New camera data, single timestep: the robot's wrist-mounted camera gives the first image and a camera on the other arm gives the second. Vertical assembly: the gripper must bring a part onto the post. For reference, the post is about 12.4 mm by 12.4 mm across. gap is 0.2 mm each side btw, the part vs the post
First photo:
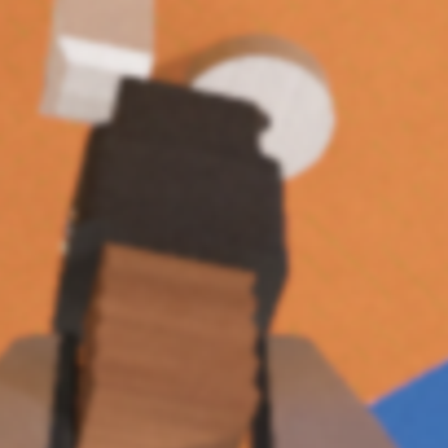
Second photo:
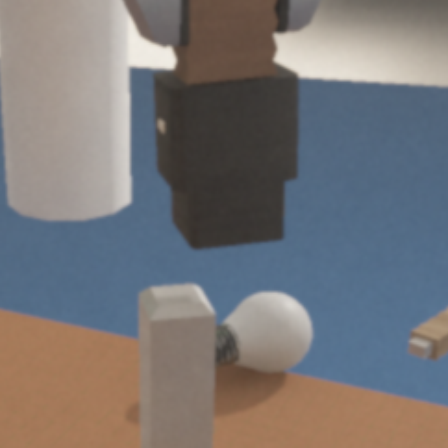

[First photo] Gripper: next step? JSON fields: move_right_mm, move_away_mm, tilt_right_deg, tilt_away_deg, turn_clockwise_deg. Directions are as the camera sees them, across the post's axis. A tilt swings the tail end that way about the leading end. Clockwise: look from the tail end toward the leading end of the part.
{"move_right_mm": -10.5, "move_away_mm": 0.7, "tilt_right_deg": 1, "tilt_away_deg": 2, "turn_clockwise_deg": 1}
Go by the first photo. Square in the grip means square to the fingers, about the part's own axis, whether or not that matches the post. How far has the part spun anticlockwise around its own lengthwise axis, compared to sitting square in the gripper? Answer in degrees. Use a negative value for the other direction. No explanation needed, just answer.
-13
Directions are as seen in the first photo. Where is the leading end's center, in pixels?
(175, 144)
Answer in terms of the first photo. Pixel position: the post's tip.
(94, 94)
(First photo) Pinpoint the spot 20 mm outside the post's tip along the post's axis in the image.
(86, 188)
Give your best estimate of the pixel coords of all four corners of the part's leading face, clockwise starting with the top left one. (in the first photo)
(120, 70), (263, 100), (227, 214), (91, 186)
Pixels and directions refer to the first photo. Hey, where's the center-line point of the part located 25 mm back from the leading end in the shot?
(169, 271)
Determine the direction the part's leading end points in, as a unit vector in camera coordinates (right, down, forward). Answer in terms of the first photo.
[0.02, -0.52, 0.85]
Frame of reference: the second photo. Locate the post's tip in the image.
(176, 294)
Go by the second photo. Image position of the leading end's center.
(226, 230)
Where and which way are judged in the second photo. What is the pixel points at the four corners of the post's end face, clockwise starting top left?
(150, 287), (192, 283), (202, 301), (158, 305)
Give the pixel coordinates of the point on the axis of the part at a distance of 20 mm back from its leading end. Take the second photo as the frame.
(224, 128)
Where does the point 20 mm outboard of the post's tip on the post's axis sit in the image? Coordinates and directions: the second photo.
(176, 196)
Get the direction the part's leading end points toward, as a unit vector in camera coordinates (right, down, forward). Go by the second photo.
[0.09, 0.93, 0.36]
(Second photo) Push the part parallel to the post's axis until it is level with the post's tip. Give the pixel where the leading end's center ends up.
(224, 284)
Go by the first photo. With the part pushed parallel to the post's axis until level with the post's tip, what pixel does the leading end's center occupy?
(176, 93)
